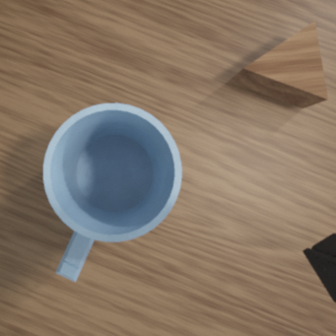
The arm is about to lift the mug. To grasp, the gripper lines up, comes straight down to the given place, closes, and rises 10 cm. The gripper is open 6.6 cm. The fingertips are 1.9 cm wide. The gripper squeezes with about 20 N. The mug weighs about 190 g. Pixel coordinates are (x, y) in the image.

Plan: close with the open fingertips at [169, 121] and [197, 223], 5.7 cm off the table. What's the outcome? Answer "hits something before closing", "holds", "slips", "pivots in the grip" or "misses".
slips
